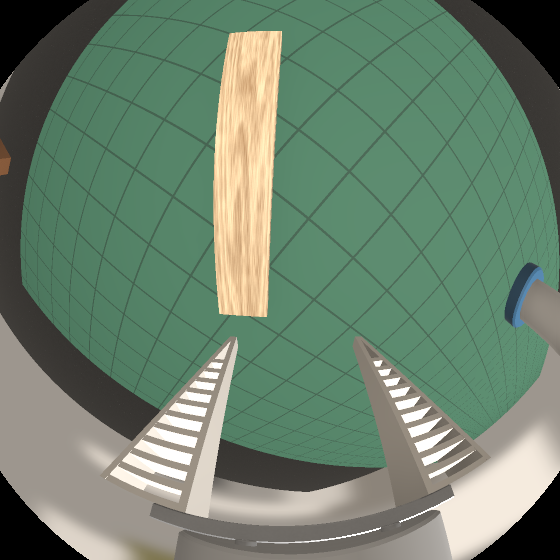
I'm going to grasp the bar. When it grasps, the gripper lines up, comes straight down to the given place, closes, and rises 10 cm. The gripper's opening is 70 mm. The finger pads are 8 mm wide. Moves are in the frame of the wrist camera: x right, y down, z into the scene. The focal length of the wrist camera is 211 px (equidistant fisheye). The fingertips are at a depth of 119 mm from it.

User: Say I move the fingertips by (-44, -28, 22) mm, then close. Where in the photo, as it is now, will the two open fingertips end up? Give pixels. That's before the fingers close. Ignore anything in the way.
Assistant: (184, 291) and (281, 293)

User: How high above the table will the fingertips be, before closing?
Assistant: 6 mm

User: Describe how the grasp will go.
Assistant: It's held firmly, and lifts cleanly.

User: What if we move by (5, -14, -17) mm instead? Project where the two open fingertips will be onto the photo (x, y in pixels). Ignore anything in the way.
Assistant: (239, 324) and (374, 323)

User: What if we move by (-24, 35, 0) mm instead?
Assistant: (204, 389) and (312, 394)

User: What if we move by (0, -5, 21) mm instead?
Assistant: (243, 326) and (344, 326)

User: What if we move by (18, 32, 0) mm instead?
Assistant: (268, 389) and (374, 384)
